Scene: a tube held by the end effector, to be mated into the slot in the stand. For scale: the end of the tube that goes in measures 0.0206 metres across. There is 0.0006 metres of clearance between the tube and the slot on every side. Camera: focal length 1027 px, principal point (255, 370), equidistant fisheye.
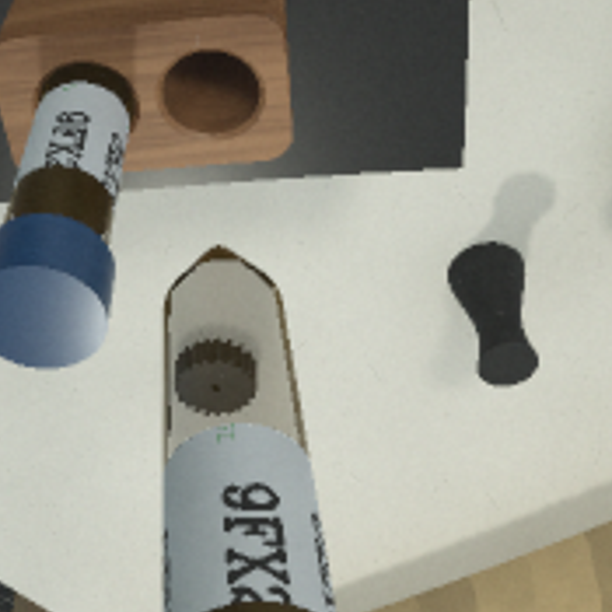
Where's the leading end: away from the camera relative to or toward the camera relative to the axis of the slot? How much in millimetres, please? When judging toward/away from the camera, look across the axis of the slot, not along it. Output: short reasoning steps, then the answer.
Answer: Leading end at (218, 257), slot at (210, 96)
Gap along the axis ≈ 49.2 mm
Pushed straight in, it lands at (224, 115)
Its miss has a component of 18.2 px away from the camera
Scale that way ≈ 3.81 px/mm
Offset = 18.2 / 3.81 = 4.8 mm
So: Away, 4.8 mm
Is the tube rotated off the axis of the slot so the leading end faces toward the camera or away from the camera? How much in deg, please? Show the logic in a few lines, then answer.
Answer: If it were straight, the tube would be seen about 40° from end-on
It's seen about 30° from end-on
Its rear end leans 40 - 30 = 10° toward the camera, so its leading end points away from the camera
So: Away, 10°
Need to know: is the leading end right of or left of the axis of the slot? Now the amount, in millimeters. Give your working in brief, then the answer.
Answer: Leading end at (218, 257), slot at (210, 96)
Gap along the axis ≈ 49.2 mm
Pushed straight in, it lands at (224, 115)
Its miss has a component of 15.2 px right
Scale that way ≈ 4.53 px/mm
Offset = 15.2 / 4.53 = 3.4 mm
So: Right, 3.4 mm
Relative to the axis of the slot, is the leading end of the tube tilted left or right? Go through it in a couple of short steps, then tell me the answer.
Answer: Leading end at (218, 257)
50 mm back along its center line: (233, 430)
If it were straight, that would be at (210, 472)
The difference has a component of 20.0 px right
At about 6.73 px/mm, that's 20.0 / 6.73 = 3.0 mm
Its rear end leans asin(3.0 / 50) = 3° that way, so its leading end points left
So: Left
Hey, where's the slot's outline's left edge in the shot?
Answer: (161, 93)
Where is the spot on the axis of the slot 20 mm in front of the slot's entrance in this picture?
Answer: (207, 146)
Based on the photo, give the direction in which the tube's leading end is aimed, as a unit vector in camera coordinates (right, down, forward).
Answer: [-0.07, -0.59, 0.80]
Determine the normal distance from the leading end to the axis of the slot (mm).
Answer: 5.8 mm
